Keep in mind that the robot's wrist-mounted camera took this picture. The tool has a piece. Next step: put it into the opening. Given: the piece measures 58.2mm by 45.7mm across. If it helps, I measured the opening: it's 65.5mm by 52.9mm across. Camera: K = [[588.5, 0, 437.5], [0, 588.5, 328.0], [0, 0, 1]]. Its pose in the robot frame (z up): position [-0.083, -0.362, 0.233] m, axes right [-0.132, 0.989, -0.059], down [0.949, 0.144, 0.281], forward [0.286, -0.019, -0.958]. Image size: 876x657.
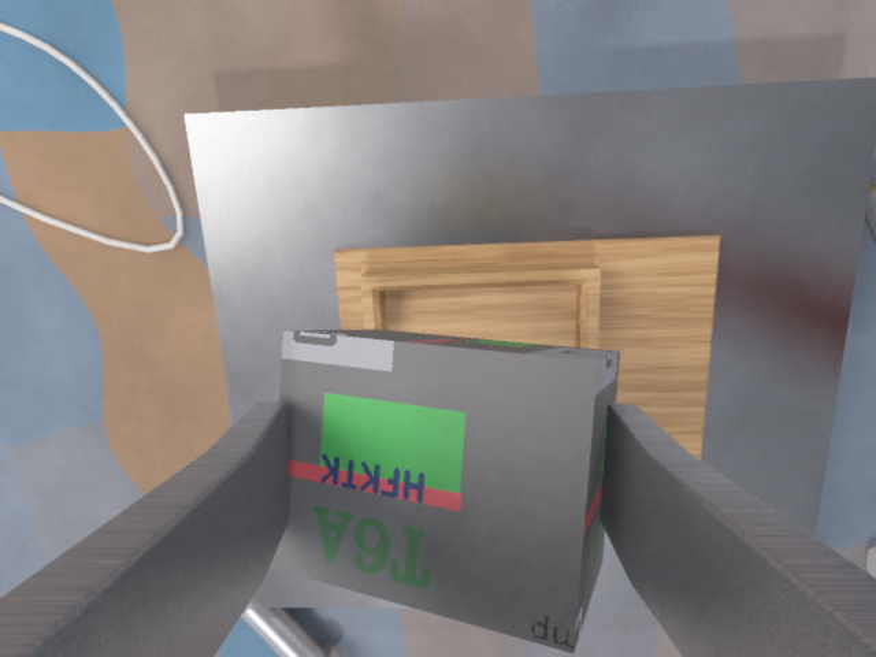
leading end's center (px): [482, 436]
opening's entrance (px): [481, 367]
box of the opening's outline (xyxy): [377, 285, 582, 440]
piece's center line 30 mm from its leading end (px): [433, 464]
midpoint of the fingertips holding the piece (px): [445, 461]
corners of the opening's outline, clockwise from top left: [377, 292], [582, 285], [579, 437], [389, 440]
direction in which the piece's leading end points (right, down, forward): [0.38, 0.00, 0.93]
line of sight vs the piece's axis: 21 deg
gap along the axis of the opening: 59.5 mm
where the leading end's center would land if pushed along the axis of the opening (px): [480, 354]
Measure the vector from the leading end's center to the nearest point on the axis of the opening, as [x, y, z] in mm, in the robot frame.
[4.3, 0.9, 0.0]
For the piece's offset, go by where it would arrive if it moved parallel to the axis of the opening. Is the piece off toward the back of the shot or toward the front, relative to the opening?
Toward the front
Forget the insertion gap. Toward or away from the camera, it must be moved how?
Away from the camera
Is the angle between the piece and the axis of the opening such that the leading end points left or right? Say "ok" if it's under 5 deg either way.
right
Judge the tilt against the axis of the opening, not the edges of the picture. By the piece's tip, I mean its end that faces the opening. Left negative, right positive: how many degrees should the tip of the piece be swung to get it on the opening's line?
-18°
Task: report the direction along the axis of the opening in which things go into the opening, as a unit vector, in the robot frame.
[0.00, 0.00, -1.00]
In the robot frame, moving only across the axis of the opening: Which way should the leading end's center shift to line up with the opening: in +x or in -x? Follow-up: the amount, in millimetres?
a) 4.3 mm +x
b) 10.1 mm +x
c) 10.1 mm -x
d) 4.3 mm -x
a
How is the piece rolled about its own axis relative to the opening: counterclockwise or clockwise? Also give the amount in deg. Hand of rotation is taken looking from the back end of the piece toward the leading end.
clockwise, 4 deg
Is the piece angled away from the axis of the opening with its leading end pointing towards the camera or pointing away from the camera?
away
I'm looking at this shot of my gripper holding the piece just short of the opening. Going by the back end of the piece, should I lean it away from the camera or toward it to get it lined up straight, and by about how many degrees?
Away from the camera, 17°
